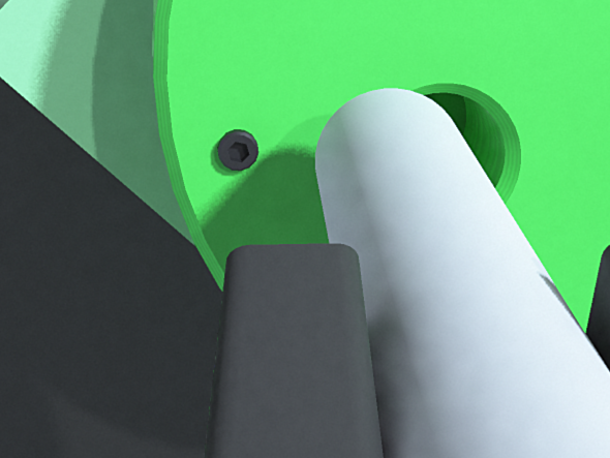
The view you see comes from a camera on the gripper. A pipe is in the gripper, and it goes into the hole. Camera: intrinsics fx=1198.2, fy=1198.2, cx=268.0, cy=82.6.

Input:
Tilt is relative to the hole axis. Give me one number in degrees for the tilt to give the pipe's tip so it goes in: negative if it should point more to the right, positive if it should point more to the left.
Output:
+4°
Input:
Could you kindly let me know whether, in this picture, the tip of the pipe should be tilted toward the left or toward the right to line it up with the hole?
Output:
The tip should be tilted toward the left.
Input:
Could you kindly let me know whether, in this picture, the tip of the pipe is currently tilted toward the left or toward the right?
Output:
The tip is tilted toward the right.
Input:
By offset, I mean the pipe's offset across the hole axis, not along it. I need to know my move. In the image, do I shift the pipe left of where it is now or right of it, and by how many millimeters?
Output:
Right of it, 7.6 mm
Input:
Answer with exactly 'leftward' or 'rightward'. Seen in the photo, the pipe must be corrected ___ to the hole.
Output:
rightward
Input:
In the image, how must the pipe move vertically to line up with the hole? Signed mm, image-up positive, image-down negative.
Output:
-3.6 mm
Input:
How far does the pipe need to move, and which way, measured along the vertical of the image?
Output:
3.6 mm toward the bottom
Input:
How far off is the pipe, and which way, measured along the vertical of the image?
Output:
3.6 mm toward the top
